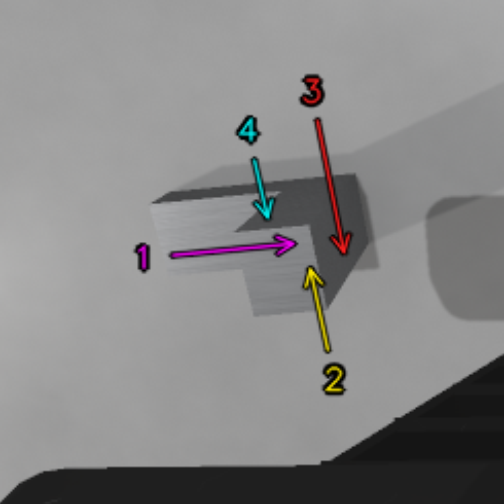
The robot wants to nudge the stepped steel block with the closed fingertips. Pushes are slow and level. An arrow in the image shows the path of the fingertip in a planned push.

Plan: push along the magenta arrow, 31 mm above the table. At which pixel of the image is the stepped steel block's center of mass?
(280, 234)

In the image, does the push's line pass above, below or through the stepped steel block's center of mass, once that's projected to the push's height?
Through it

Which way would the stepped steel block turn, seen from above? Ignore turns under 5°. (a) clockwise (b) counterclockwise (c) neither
c
